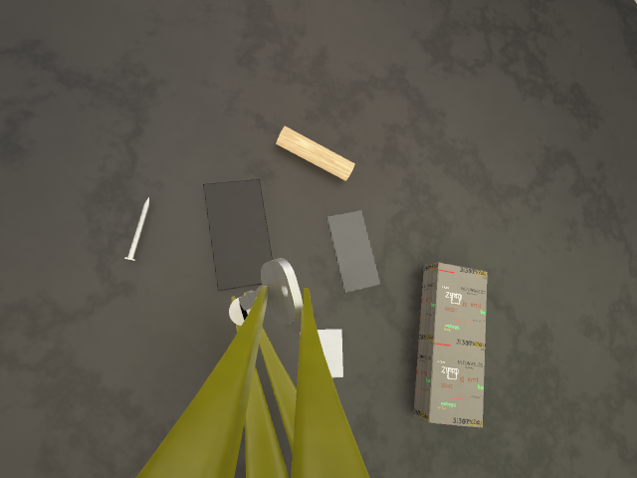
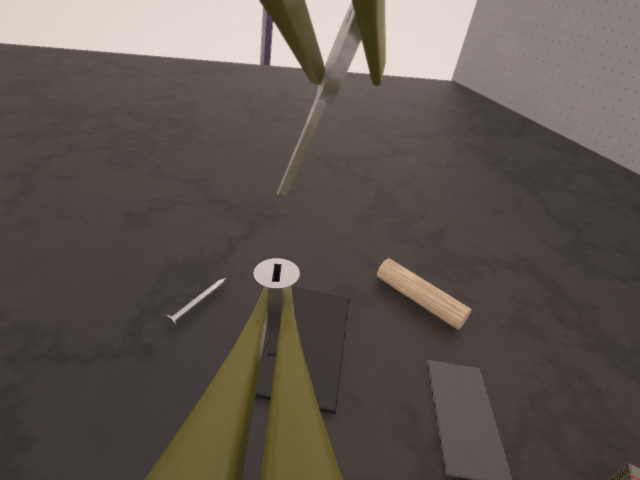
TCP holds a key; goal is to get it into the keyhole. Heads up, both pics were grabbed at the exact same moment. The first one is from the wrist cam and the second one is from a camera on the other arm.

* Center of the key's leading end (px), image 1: (241, 300)
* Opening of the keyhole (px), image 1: (243, 311)
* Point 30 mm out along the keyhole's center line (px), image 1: (243, 310)
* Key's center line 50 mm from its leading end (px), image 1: (290, 288)
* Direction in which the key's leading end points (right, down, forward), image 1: [-0.49, 0.21, 0.85]
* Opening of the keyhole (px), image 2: (276, 272)
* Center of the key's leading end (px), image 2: (280, 195)
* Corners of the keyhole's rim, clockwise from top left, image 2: (274, 263), (281, 264), (279, 282), (271, 281)
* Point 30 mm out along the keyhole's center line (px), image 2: (278, 189)
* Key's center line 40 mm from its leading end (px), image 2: (338, 60)
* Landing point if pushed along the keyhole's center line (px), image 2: (278, 263)
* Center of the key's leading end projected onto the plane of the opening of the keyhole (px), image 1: (241, 301)

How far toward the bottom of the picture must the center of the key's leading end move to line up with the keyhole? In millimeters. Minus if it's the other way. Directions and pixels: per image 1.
+5

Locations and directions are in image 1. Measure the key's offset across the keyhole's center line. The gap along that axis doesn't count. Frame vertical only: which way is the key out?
Toward the top

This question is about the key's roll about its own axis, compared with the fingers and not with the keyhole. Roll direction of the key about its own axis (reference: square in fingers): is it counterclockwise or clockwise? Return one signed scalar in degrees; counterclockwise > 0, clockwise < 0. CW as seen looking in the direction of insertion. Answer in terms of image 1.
+21.3

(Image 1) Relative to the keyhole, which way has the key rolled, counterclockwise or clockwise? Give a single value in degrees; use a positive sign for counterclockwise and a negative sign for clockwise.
-1.2

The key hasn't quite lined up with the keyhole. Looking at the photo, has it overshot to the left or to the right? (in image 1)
It has overshot to the left.

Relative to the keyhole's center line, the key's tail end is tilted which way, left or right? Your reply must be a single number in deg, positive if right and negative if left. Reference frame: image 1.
+18.9
